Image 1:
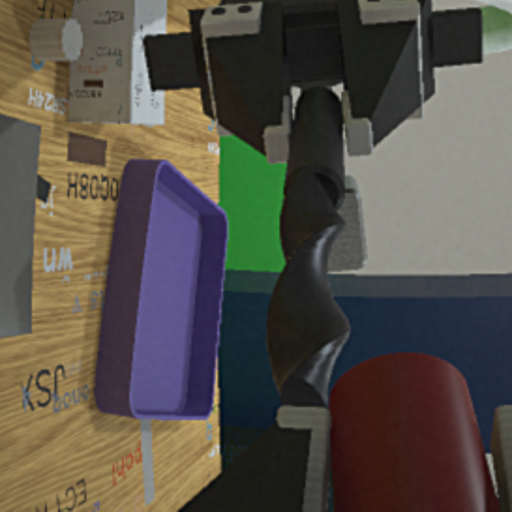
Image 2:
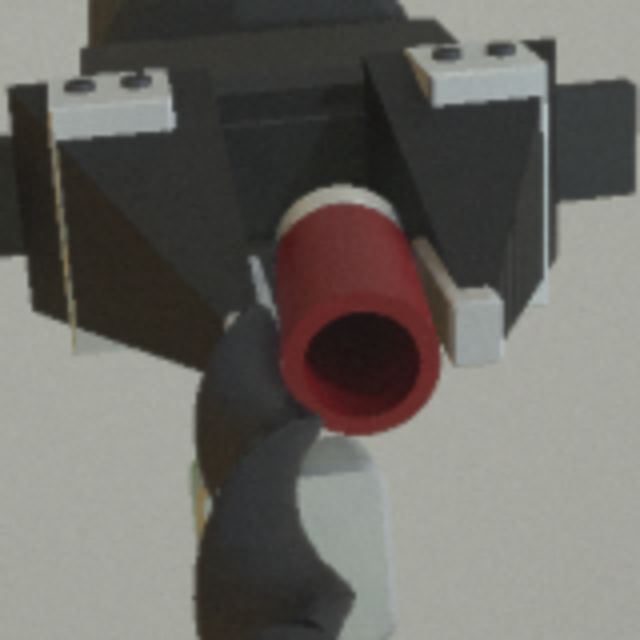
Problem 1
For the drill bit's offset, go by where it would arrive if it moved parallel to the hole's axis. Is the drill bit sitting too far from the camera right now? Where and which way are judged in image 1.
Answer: Yes
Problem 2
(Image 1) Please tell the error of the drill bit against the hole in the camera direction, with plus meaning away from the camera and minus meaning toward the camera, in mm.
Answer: +2.4 mm
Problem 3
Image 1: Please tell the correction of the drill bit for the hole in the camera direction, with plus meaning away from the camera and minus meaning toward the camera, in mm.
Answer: -2.4 mm
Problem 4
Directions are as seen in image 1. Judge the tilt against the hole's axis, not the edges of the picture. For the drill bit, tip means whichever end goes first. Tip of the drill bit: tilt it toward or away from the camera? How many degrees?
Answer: Away, 2°
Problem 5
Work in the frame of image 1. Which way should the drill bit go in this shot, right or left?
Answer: It should go right.
